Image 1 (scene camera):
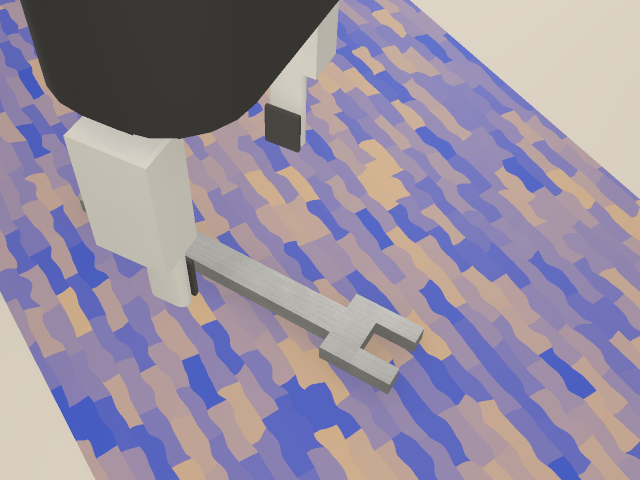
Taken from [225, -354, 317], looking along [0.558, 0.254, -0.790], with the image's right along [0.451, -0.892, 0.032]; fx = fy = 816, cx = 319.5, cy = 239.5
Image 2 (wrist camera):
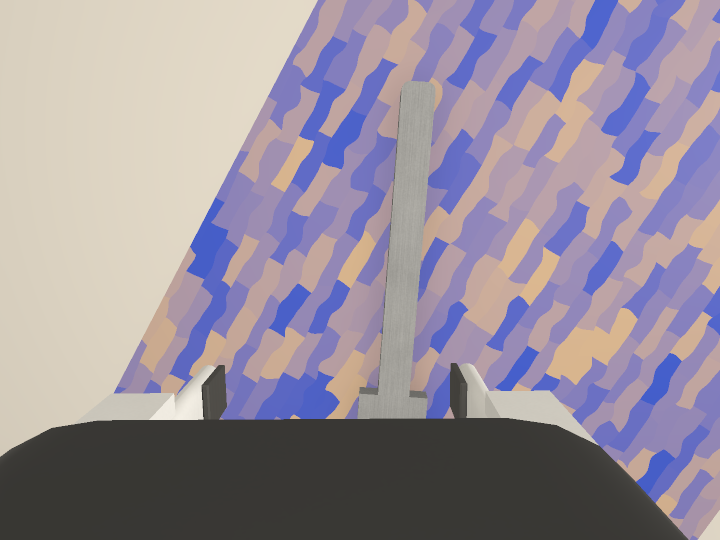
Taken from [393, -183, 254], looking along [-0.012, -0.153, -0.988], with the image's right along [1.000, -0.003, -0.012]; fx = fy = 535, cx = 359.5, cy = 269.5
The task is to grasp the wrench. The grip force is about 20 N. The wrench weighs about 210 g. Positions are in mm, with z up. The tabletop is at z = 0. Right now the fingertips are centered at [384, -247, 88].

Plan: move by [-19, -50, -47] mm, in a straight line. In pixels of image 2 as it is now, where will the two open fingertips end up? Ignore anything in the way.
[215, 457] and [385, 457]

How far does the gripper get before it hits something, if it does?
All the way
